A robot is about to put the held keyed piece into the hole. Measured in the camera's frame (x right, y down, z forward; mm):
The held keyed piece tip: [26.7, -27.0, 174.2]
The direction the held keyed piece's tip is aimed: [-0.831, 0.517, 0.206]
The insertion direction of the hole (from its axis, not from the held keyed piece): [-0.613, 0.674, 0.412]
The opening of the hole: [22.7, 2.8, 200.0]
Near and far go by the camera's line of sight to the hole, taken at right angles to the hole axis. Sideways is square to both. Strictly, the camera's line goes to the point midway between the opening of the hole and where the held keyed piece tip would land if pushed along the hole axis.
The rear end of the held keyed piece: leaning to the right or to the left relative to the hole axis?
right
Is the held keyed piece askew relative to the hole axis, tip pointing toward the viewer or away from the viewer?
toward
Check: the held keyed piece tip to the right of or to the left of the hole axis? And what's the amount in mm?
16.4 mm left
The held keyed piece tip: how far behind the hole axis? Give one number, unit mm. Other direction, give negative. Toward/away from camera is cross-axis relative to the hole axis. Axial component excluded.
-14.2
